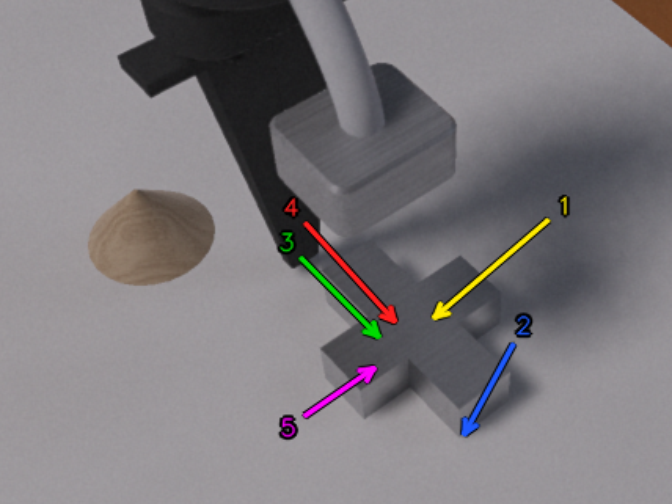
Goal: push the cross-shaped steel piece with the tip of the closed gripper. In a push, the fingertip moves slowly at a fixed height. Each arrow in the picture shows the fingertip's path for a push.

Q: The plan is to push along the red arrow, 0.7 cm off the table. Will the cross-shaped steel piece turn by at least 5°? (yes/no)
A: no
